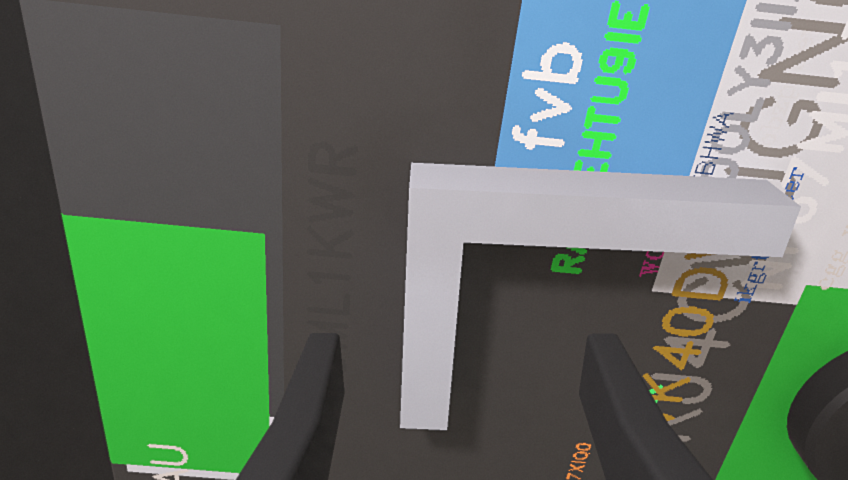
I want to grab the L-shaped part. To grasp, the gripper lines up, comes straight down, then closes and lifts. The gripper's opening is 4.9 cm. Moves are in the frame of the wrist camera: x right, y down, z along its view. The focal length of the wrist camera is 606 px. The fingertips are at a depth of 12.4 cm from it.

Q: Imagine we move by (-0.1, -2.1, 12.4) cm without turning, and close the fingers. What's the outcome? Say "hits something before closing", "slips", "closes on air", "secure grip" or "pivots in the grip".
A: secure grip

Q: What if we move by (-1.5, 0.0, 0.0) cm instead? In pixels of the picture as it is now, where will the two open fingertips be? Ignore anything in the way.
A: (271, 365) and (511, 366)

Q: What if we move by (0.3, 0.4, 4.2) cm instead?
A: (372, 347) and (551, 348)

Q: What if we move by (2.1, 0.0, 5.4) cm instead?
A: (436, 327) and (604, 327)

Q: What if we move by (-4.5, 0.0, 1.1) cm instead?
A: (148, 355) and (367, 355)

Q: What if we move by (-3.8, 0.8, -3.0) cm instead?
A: (68, 459) and (385, 461)

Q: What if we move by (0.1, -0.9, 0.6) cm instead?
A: (350, 317) and (579, 318)

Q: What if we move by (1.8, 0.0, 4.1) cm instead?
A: (428, 334) and (609, 334)
